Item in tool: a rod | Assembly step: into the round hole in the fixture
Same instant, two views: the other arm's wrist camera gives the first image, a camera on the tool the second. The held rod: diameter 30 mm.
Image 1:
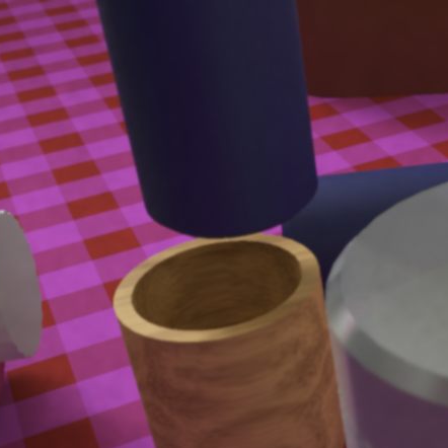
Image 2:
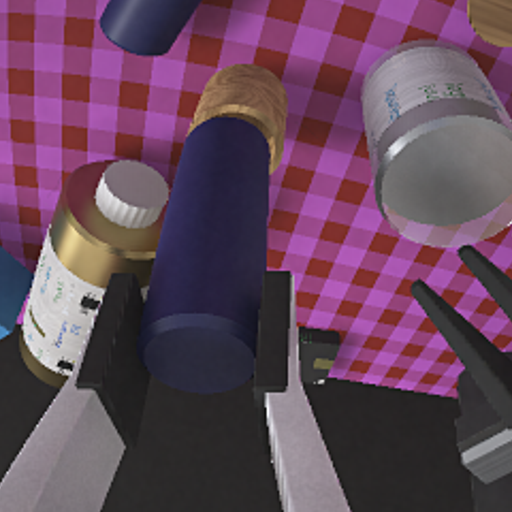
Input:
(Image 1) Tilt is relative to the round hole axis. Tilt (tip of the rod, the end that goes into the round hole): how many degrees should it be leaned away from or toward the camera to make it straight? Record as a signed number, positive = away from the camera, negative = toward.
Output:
-2°
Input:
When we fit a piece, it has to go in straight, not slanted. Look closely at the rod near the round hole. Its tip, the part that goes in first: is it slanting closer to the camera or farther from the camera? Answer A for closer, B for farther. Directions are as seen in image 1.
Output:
B
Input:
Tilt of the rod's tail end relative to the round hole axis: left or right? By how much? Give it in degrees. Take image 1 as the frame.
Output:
right, 1 degree
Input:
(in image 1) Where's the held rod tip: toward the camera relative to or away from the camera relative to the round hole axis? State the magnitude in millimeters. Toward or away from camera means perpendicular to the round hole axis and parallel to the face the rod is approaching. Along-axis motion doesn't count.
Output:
away, 3.5 mm
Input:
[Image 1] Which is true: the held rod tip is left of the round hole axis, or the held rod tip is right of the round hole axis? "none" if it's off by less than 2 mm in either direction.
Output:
right
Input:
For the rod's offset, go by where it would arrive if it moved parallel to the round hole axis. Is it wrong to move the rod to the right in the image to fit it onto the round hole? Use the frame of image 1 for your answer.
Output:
Yes
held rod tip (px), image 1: (234, 200)
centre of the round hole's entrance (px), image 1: (217, 282)
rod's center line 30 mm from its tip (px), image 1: (204, 35)
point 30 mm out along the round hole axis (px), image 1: (183, 127)
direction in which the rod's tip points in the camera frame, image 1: [0.03, 0.82, 0.57]
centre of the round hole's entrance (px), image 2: (234, 147)
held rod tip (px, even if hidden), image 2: (226, 151)
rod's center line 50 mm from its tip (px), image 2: (212, 247)
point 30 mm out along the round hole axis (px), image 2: (224, 194)
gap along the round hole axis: 13.6 mm
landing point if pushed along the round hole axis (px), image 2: (231, 132)
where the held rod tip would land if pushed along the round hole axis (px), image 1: (247, 266)
